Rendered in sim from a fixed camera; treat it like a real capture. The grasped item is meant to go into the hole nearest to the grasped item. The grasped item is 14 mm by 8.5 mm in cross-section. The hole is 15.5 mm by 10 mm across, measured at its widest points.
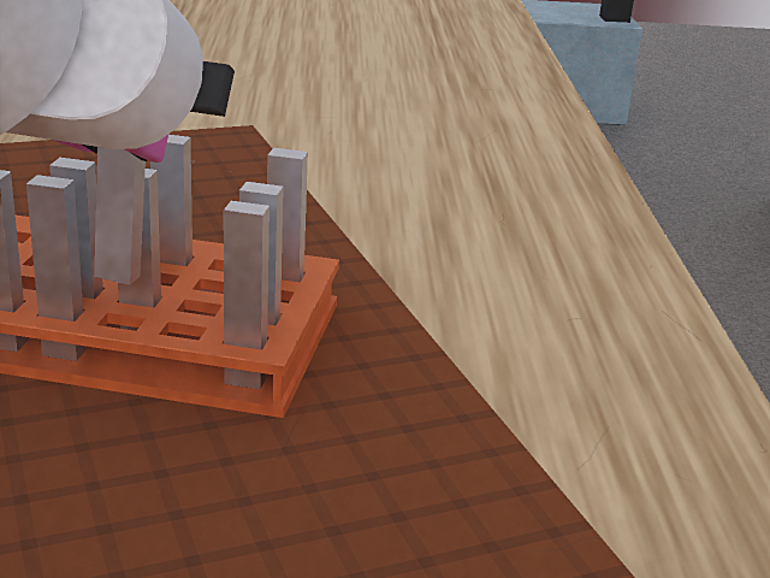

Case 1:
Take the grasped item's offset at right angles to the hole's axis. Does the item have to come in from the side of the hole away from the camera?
No
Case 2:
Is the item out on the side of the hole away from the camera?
No
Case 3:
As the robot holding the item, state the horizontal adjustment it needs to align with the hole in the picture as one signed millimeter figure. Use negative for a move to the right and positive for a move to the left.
-0.7 mm
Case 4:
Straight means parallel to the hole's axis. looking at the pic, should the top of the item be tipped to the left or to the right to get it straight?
left
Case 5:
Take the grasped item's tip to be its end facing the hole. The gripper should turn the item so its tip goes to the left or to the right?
So the tip goes to the right.
